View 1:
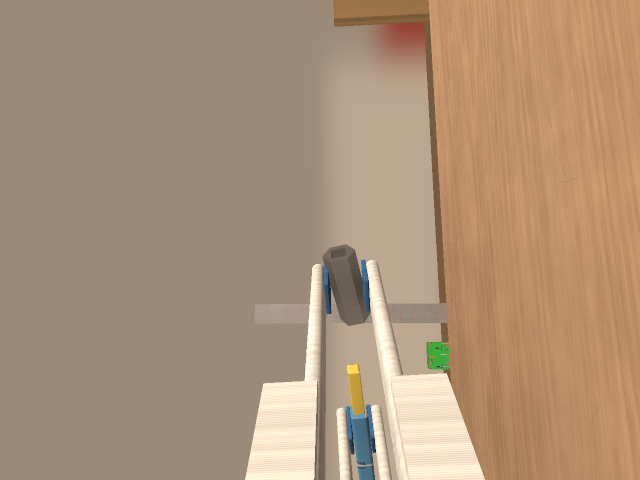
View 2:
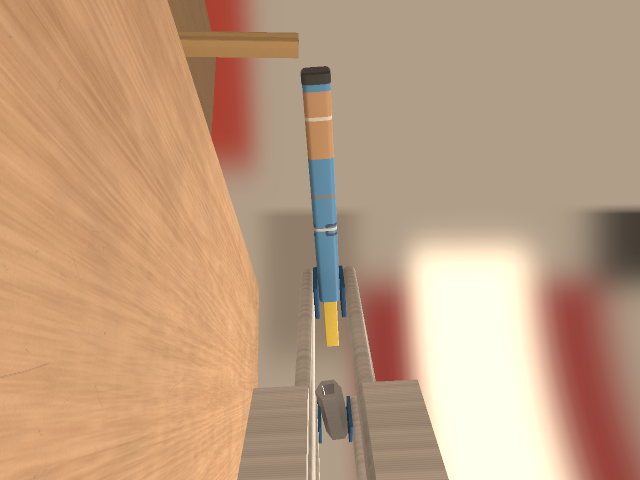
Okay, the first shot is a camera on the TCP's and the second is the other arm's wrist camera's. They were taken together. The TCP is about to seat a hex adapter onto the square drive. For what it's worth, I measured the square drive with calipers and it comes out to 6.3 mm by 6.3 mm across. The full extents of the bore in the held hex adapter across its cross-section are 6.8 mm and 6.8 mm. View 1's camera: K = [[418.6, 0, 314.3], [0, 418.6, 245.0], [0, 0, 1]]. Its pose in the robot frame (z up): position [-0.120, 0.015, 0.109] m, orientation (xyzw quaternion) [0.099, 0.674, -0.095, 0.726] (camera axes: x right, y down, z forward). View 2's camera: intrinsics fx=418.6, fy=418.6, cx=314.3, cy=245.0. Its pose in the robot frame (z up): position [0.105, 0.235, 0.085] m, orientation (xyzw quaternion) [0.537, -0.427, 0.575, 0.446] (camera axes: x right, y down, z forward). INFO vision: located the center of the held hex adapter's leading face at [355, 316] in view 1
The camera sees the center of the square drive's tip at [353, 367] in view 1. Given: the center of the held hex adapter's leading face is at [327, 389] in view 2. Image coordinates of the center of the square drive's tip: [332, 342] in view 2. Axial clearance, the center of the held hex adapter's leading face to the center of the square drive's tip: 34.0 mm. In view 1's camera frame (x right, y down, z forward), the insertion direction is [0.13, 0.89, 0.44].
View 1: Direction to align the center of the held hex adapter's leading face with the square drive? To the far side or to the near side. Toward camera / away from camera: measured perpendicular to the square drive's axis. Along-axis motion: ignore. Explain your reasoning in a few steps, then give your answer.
View 1: leading end at [355, 316], square drive at [353, 367]
View 2: leading end at [327, 389], square drive at [332, 342]
Let g be the gap along the axis, d the offset away from view 1's camera, and s the offset to the right in view 1
s ≈ 4.1 mm
In view 1 it looks 23.3 mm out along the axis: 0.73 g + 0.68 d - 0.01 s = 23.3
In view 2 it looks 24.7 mm out along the axis: 0.68 g - 0.73 d = 24.7
Solving: g = 34.0 mm, d = -2.2 mm
Answer: far side
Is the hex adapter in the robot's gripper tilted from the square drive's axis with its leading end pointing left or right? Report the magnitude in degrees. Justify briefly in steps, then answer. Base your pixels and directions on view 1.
Leading end at [355, 316]
30 mm back along its center line: [341, 264]
If it were straight, that would be at [349, 261]
The difference has a component of 8.2 px left
At about 2.26 px/mm, that's 8.2 / 2.26 = 3.6 mm
Its tail end leans asin(3.6 / 30) = 7° that way, so its leading end points right
Answer: right, 7°
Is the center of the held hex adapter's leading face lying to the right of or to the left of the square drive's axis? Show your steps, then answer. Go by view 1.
Leading end at [355, 316], square drive at [353, 367]
Gap along the axis ≈ 34.0 mm
Pushed straight on, it lands at [361, 370]
Its miss has a component of 7.9 px right
Scale that way ≈ 1.94 px/mm
Offset = 7.9 / 1.94 = 4.1 mm
Answer: right
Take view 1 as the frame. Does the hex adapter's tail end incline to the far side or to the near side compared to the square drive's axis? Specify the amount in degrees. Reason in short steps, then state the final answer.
Leading end at [355, 316]
30 mm back along its center line: [341, 264]
If it were straight, that would be at [349, 261]
The difference has a component of 1.5 px to the near side
At about 1.1 px/mm, that's 1.5 / 1.1 = 1.4 mm
Its tail end leans asin(1.4 / 30) = 3° that way, so its leading end points to the far side
Answer: near side, 3°
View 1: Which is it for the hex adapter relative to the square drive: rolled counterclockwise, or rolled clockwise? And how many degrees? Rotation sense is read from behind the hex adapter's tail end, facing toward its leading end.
clockwise, 1°
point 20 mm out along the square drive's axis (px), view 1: [349, 337]
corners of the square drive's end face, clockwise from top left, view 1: [348, 364], [358, 363], [358, 371], [348, 371]
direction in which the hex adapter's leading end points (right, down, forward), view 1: [0.25, 0.84, 0.47]
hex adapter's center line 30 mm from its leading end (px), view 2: [336, 423]
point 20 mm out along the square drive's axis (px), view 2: [334, 368]
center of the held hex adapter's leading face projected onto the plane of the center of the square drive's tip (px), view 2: [324, 346]
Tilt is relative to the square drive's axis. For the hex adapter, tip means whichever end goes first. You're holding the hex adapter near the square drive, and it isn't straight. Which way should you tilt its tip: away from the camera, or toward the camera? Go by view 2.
toward
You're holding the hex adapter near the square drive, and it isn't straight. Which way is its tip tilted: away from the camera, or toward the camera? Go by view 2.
away
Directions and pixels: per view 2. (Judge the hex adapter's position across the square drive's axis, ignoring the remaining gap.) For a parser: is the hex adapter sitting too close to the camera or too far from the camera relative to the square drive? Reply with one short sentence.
It is too close to the camera.
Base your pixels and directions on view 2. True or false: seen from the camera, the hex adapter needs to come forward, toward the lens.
False
